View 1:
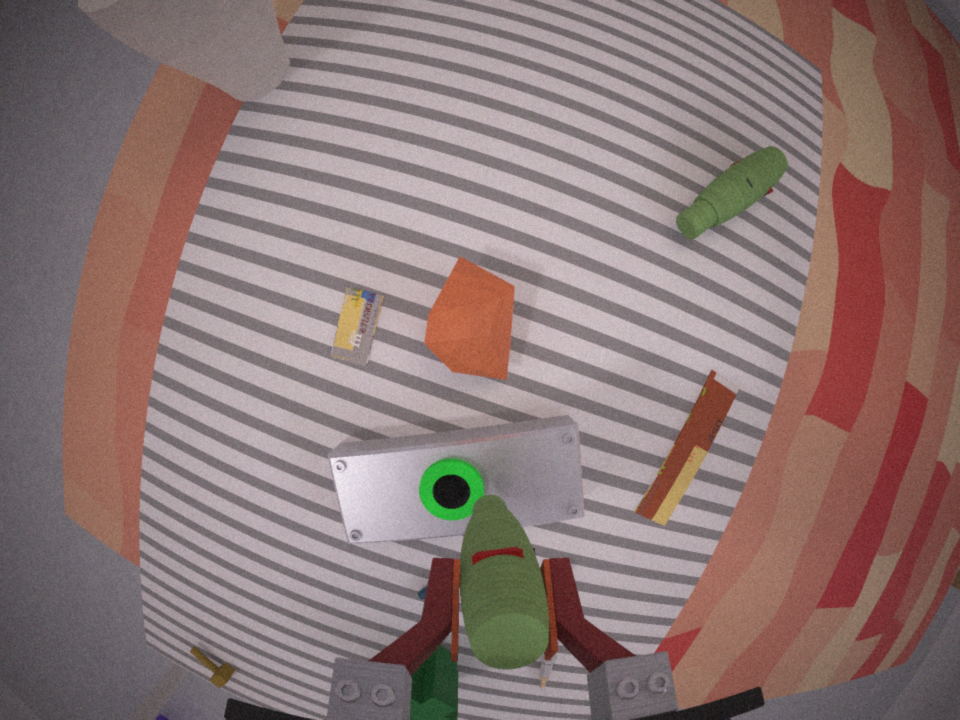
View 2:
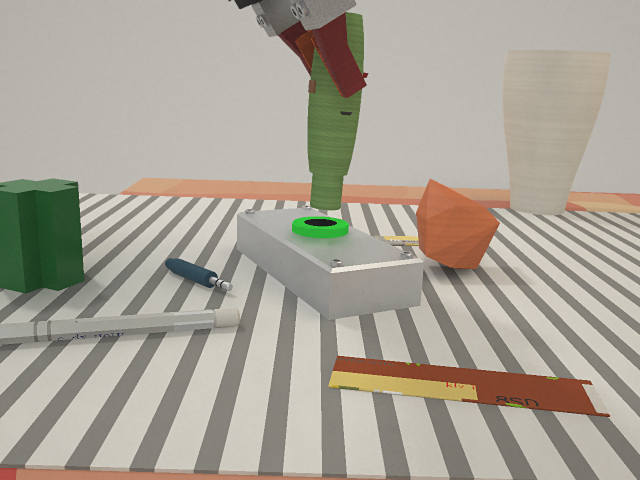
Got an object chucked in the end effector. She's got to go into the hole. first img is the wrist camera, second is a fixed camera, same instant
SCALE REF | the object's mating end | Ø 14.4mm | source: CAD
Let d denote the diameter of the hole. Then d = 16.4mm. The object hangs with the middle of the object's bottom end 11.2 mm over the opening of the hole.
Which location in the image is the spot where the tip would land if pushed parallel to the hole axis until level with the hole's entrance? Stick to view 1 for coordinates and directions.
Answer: (488, 499)
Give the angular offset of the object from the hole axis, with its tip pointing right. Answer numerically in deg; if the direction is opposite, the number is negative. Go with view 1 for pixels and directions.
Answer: 0
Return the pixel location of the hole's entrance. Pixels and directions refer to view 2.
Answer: (320, 222)
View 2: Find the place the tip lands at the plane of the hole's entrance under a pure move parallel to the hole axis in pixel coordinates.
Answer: (324, 230)
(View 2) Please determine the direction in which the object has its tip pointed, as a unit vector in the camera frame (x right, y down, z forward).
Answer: [-0.09, 0.97, 0.25]
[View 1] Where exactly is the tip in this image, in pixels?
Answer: (489, 510)
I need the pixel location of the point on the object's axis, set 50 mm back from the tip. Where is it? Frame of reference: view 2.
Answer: (335, 97)
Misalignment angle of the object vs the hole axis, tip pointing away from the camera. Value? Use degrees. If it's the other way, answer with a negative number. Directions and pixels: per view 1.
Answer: 3
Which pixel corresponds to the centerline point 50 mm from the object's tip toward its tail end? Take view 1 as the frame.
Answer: (498, 570)
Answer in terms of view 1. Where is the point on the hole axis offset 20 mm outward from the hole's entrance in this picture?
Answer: (449, 511)
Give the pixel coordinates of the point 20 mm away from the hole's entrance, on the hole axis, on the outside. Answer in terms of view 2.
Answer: (322, 182)
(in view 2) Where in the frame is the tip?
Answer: (325, 207)
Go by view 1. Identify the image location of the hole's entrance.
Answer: (451, 492)
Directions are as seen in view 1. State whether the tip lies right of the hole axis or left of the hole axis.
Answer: right
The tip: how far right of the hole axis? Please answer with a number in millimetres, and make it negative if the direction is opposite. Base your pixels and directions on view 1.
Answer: 15.9
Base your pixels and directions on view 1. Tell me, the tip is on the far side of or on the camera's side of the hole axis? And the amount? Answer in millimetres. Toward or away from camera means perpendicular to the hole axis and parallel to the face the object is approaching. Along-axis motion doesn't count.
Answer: far side, 4.1 mm
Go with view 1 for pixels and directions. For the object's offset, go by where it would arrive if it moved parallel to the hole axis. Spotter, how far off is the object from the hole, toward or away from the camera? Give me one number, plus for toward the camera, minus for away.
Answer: -4.1 mm
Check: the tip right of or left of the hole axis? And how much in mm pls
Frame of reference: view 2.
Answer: right, 1.9 mm
